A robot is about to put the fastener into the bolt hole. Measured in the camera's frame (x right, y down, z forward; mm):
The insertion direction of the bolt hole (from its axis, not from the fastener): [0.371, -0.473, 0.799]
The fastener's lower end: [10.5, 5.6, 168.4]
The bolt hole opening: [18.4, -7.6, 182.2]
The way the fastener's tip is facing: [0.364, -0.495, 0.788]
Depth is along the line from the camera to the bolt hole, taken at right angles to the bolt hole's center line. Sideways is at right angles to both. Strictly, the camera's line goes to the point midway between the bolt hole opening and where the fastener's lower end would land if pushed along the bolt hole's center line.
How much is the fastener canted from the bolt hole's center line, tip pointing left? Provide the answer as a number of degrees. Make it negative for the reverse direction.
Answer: 1

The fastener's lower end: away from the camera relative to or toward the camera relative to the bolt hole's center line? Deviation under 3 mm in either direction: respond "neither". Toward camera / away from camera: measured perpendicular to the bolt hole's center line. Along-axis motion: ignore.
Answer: away

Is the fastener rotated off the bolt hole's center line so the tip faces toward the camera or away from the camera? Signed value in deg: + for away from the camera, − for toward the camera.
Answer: -1
